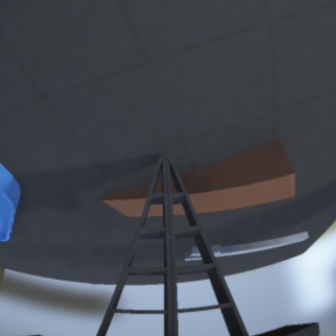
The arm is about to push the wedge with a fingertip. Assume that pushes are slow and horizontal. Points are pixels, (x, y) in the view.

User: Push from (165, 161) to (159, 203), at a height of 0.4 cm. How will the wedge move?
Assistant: It slides, and turns counterclockwise by about 20° (seen from above).
